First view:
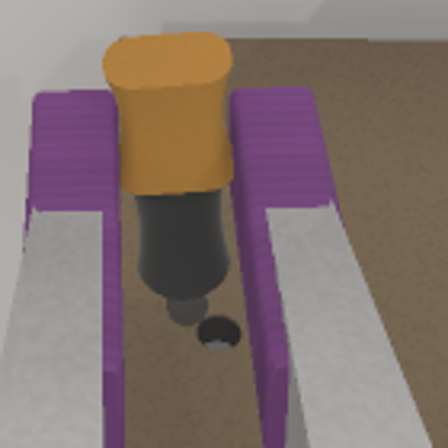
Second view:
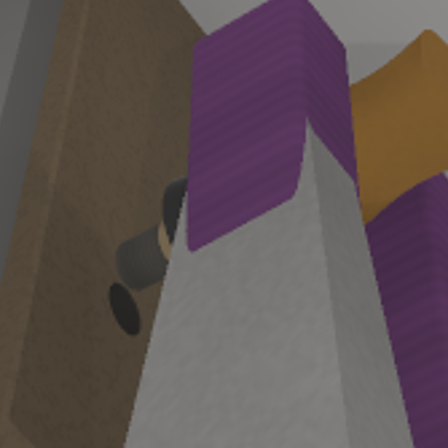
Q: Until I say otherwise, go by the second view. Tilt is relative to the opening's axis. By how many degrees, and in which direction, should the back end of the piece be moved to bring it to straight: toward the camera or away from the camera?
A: 8°, away from the camera
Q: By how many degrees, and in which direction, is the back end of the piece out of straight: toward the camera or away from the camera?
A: 8°, toward the camera
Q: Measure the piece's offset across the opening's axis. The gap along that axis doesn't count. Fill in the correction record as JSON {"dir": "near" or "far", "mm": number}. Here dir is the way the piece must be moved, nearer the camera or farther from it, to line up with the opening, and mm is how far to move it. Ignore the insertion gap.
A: {"dir": "far", "mm": 1.7}
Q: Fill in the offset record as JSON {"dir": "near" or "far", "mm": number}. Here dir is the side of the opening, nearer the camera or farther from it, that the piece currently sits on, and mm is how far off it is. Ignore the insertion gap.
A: {"dir": "near", "mm": 1.7}
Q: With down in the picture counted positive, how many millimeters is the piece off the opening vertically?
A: -2.7 mm
